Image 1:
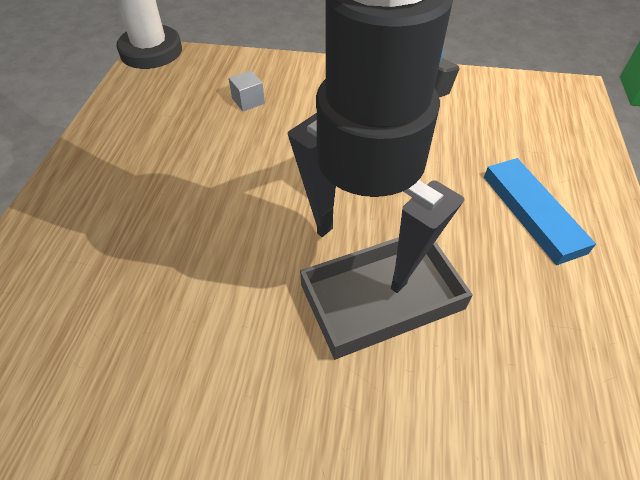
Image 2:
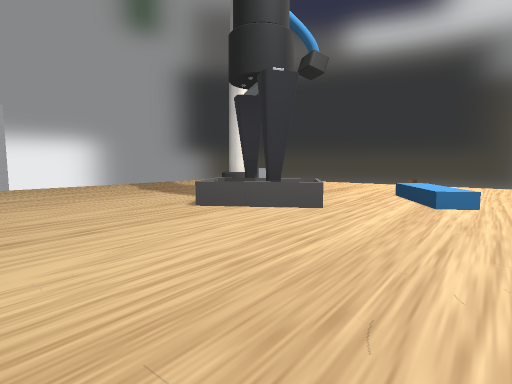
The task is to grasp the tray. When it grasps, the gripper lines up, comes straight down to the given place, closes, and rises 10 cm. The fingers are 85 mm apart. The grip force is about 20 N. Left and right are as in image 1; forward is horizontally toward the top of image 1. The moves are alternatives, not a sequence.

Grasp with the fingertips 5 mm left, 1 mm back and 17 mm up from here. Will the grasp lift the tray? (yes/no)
no

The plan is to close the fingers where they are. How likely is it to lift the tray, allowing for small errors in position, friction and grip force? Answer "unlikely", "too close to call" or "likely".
likely

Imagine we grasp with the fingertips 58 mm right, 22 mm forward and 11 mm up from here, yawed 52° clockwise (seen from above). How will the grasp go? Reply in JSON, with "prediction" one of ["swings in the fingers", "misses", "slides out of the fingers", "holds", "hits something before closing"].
{"prediction": "misses"}

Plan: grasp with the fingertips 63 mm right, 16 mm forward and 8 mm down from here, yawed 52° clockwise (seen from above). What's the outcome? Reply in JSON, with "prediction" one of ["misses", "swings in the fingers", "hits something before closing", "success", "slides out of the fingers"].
{"prediction": "success"}

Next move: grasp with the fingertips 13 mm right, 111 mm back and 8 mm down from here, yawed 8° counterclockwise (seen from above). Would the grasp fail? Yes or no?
Yes

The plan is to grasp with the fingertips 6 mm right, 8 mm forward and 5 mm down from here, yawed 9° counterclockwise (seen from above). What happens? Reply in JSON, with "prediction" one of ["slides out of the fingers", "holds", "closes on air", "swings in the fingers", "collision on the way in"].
{"prediction": "holds"}

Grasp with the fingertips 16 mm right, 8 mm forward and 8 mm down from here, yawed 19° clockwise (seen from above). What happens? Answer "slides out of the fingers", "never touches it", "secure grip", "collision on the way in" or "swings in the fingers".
secure grip

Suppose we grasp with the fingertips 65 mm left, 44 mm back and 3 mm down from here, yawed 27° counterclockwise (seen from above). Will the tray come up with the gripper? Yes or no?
Yes

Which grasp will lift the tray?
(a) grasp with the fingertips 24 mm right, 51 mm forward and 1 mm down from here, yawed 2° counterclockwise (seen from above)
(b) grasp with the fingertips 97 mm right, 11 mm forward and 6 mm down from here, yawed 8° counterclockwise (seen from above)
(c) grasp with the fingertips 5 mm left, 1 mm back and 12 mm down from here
(c)
